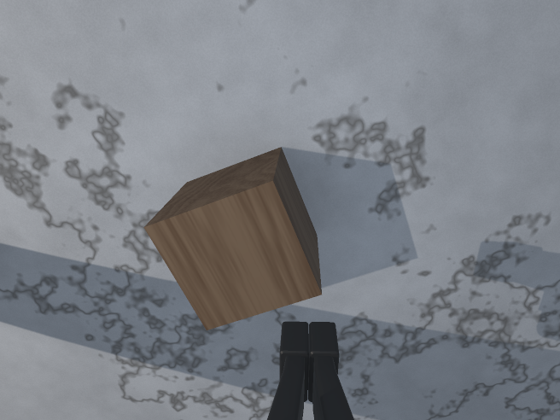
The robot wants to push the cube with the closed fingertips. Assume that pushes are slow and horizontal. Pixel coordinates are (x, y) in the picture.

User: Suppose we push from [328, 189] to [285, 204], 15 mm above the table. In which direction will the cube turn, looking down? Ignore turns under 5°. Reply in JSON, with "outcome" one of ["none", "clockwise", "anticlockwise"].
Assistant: {"outcome": "none"}
